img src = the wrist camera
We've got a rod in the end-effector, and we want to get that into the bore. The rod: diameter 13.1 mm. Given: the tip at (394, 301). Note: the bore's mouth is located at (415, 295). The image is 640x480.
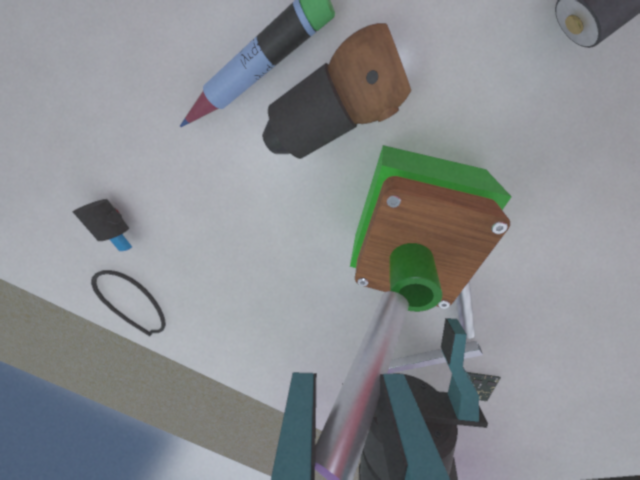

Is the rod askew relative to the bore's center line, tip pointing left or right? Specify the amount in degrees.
17° right
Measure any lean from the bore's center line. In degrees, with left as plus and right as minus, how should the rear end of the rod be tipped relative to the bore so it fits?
-17°
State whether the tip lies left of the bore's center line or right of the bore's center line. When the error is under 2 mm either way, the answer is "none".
Left
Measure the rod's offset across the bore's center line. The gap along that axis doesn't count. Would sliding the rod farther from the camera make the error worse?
Yes
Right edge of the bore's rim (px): (433, 295)
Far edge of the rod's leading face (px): (395, 311)
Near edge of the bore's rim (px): (415, 283)
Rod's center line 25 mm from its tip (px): (377, 346)
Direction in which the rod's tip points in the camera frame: [0.47, -0.53, 0.70]
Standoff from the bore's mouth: 2 mm
